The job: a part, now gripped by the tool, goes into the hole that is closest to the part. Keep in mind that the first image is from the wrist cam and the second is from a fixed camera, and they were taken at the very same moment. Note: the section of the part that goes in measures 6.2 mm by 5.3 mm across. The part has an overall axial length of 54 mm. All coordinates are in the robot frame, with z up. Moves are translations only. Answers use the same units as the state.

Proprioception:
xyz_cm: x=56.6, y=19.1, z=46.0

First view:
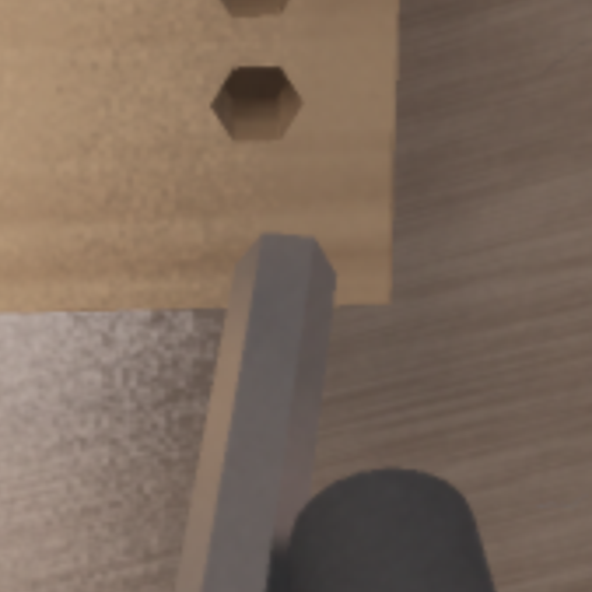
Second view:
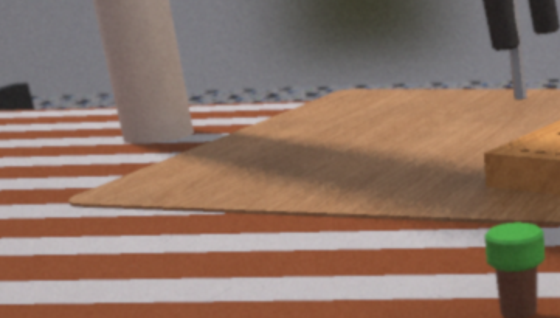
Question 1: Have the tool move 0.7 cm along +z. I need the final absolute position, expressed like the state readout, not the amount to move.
x=56.6, y=19.1, z=46.7
